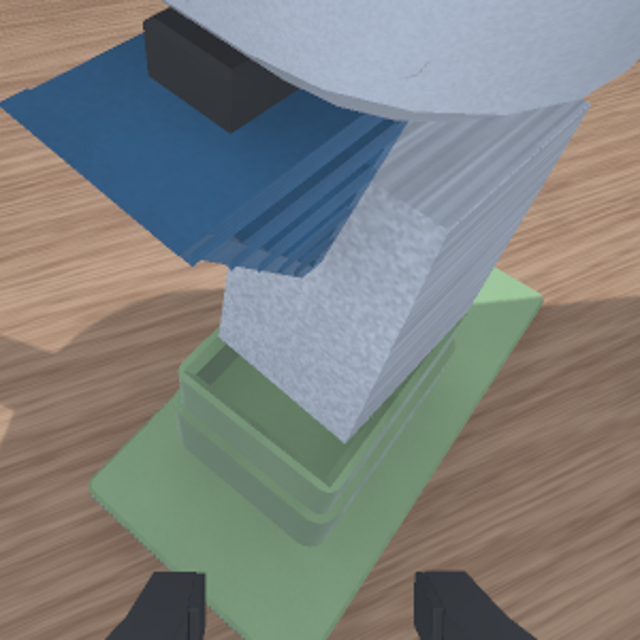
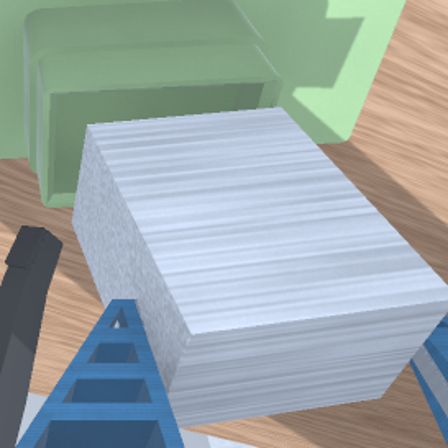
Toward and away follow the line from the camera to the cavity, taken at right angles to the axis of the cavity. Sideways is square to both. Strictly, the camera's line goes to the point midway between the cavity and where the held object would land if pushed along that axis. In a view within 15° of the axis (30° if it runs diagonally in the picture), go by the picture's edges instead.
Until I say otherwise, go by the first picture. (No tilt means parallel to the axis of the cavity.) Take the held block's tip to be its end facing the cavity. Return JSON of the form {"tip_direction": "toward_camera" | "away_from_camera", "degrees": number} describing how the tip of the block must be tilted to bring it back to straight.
{"tip_direction": "away_from_camera", "degrees": 7.6}

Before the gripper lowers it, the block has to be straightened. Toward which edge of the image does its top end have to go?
Left

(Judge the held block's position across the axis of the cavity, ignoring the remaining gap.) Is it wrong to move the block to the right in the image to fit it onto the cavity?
Yes

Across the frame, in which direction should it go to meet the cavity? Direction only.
left

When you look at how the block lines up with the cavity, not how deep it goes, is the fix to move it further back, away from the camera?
No

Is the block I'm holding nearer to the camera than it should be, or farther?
It's farther than it should be.

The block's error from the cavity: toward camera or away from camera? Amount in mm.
Away from camera, 2.5 mm.

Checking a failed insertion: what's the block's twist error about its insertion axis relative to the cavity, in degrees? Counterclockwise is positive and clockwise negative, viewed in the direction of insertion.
-3.8°

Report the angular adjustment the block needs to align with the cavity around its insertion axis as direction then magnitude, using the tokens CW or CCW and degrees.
CCW 3.8

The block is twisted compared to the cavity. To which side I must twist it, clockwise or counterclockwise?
Counterclockwise
